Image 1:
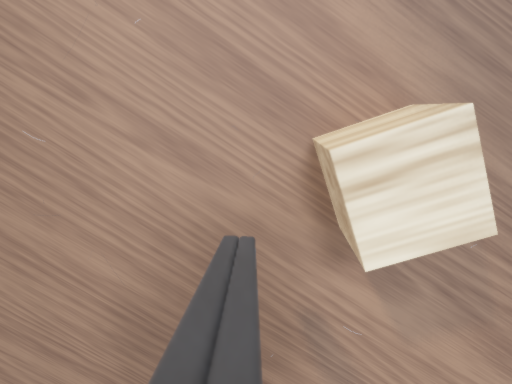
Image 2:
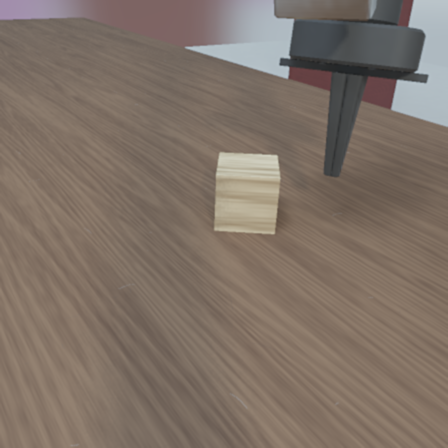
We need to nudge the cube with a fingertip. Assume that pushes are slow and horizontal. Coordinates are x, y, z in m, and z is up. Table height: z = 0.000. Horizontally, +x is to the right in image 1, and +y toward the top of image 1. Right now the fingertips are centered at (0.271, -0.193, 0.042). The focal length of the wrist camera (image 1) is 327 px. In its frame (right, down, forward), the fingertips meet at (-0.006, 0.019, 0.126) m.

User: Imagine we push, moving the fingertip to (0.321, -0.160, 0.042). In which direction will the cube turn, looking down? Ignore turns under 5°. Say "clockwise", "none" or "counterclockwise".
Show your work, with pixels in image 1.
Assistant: The push goes from (239, 241) to (377, 155).
In image 1, it goes mostly right.
The center of mass is at (390, 179). Projected to the push's height, it's at (408, 189).
The push's line passes above the center of mass.
Pushing right, above the center of mass, turns it clockwise.
Answer: clockwise

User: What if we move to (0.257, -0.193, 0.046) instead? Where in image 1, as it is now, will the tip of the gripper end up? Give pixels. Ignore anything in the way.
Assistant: (200, 245)

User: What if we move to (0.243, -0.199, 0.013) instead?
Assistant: (186, 228)

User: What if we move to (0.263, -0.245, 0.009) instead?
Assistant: (230, 309)

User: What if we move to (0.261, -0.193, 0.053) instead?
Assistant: (205, 253)

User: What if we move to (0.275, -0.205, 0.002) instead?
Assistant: (254, 233)

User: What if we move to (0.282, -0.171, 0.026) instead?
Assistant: (267, 176)

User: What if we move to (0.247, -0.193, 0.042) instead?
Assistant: (177, 240)

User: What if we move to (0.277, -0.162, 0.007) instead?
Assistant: (257, 148)
